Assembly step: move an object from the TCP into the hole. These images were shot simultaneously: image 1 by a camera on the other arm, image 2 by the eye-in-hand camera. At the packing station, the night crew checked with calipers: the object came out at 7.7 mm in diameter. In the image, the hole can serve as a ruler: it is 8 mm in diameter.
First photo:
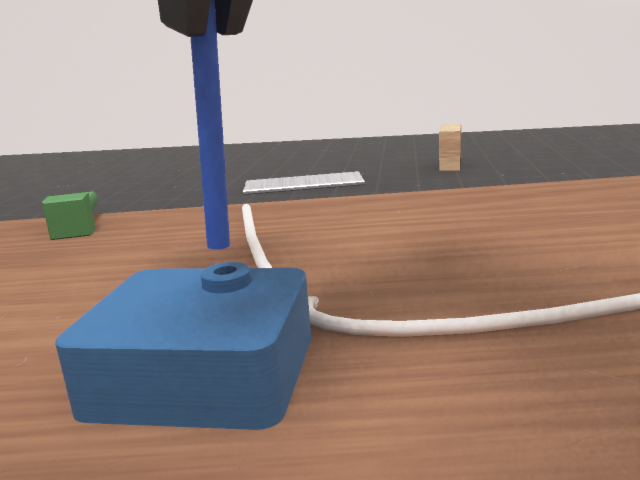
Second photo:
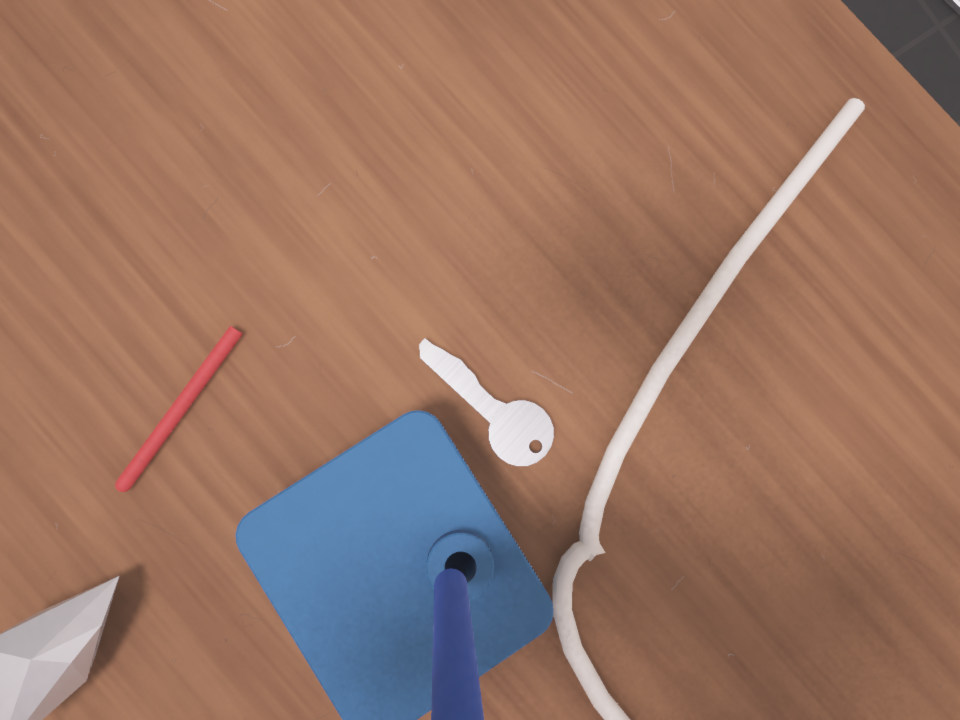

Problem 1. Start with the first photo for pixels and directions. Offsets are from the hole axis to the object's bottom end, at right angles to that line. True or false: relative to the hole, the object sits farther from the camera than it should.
False
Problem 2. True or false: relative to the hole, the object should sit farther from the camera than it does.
True
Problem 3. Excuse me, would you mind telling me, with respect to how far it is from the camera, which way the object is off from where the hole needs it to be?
Too near the camera
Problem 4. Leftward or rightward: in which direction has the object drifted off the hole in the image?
Leftward
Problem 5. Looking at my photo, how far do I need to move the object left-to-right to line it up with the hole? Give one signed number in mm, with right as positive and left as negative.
+1.1 mm
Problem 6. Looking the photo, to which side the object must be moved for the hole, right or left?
Right
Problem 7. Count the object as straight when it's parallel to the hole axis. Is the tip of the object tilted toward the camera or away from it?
away
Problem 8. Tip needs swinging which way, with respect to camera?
Toward the camera.
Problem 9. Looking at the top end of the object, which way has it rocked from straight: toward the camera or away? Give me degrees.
Toward the camera, 4°
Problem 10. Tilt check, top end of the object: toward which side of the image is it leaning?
Right
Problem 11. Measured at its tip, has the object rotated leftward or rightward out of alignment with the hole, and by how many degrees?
Leftward, 3°
